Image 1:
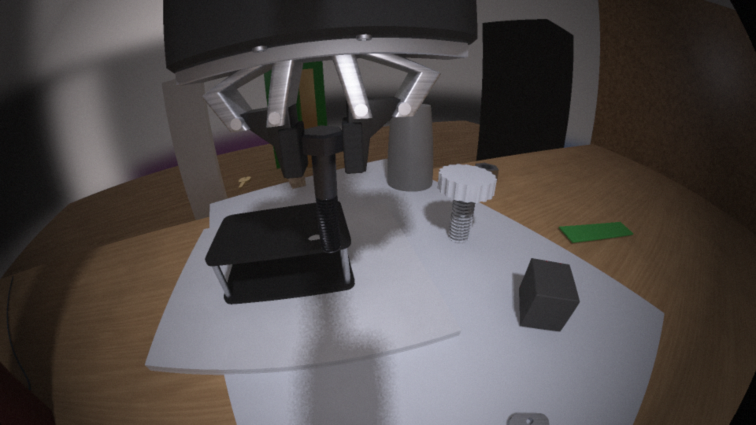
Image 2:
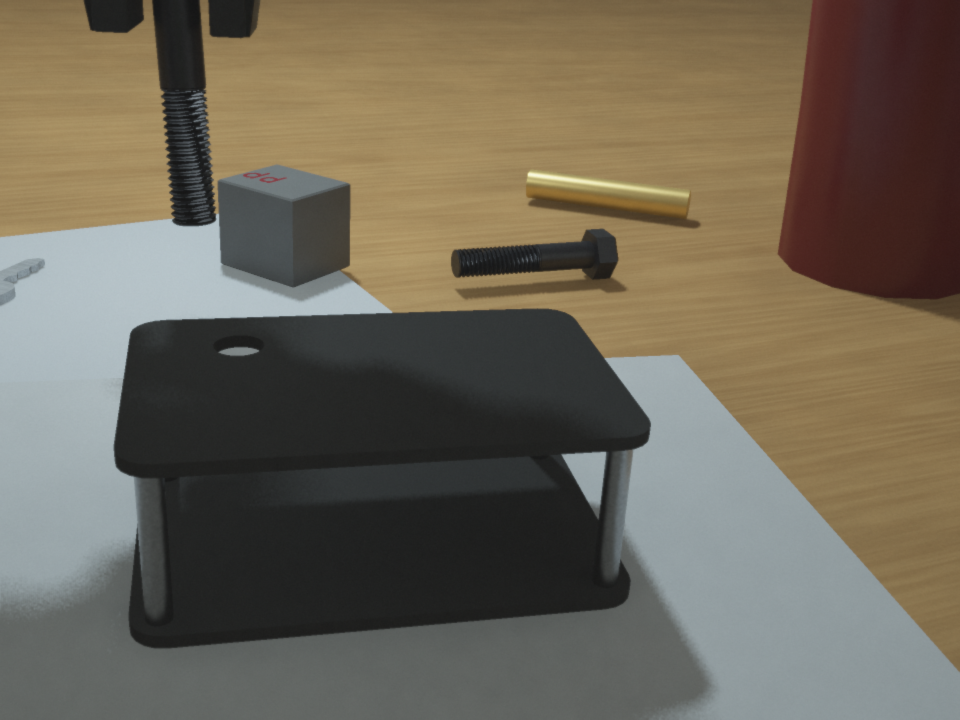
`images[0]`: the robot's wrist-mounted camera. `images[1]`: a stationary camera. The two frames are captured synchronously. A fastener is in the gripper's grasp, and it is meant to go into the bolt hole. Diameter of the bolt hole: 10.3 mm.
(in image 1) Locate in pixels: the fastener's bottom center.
[330, 246]
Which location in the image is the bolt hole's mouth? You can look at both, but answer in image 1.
[315, 235]
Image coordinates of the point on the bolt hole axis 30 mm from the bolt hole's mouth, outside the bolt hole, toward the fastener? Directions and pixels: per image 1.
[308, 192]
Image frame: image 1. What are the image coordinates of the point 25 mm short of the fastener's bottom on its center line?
[326, 203]
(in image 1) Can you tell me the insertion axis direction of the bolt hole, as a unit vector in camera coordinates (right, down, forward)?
[0.04, 0.87, 0.49]
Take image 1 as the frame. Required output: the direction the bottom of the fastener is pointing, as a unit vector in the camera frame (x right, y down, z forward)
[-0.01, 0.84, 0.54]
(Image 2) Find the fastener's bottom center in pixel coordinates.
[194, 221]
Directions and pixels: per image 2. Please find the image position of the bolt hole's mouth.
[238, 345]
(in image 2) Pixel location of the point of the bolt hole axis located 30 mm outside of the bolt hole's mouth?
[233, 202]
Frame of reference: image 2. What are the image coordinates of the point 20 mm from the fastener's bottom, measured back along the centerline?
[186, 131]
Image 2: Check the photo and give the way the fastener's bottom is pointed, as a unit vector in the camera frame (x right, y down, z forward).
[-0.01, 0.93, 0.36]
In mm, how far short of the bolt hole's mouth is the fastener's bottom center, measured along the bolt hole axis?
15 mm
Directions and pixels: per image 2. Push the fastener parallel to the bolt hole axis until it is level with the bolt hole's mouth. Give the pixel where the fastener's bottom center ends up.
[197, 285]
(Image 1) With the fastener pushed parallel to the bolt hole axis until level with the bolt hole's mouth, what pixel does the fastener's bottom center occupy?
[334, 269]
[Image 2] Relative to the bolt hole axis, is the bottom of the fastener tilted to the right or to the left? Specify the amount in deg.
2 degrees right
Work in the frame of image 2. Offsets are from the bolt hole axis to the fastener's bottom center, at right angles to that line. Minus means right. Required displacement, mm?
-8 mm
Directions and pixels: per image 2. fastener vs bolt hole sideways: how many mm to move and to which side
8 mm, right
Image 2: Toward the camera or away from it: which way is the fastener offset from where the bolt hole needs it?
Away
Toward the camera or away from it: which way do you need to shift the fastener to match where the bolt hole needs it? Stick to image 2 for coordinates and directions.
Toward
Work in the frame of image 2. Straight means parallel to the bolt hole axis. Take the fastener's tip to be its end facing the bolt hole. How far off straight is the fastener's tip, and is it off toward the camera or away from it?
4°, toward the camera
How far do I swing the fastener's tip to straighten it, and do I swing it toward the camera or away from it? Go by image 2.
4°, away from the camera
